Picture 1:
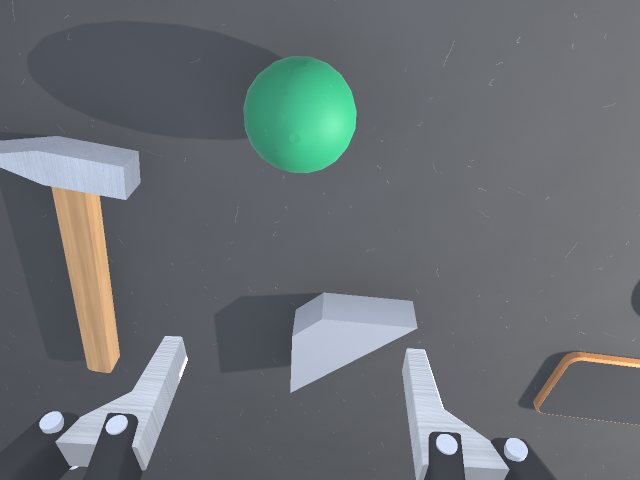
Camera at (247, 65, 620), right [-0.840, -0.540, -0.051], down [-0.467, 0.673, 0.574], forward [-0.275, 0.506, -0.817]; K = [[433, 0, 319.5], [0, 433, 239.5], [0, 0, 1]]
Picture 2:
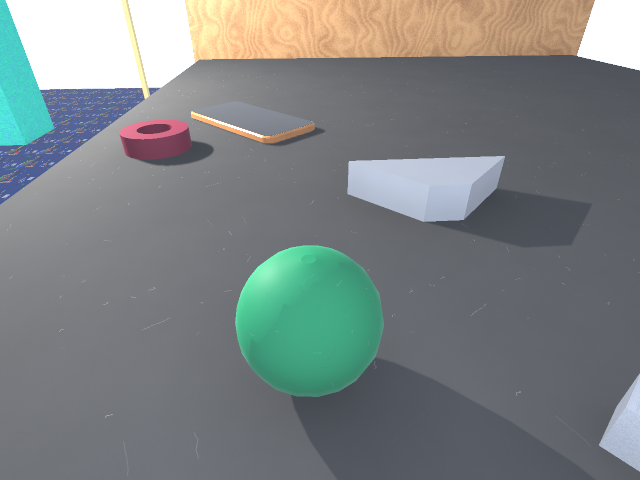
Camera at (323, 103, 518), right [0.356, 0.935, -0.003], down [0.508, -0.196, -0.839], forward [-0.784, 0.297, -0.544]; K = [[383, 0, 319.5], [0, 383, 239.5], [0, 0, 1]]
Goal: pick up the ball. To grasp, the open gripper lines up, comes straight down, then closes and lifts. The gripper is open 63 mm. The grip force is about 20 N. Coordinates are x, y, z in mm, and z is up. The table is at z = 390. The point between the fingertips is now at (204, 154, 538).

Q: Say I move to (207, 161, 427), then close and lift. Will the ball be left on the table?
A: Yes.

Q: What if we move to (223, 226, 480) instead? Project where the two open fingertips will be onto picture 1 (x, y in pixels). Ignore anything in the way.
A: (126, 319) and (259, 326)

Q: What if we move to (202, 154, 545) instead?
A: (184, 371) and (413, 384)

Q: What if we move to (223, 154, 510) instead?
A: (158, 259) and (349, 268)

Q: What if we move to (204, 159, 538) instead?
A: (179, 357) and (394, 368)

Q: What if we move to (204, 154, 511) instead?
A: (209, 286) and (395, 295)

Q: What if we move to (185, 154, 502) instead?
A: (263, 294) and (435, 302)

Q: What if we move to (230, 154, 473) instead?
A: (174, 194) and (333, 200)
